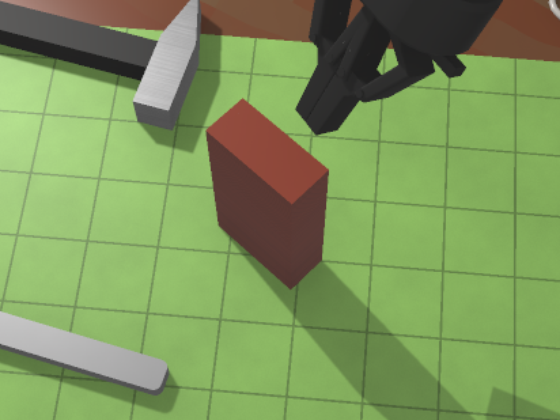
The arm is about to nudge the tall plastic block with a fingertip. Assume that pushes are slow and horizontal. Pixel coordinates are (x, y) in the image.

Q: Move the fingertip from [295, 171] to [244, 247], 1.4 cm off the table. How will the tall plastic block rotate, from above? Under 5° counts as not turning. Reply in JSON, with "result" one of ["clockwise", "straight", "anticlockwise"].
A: {"result": "anticlockwise"}
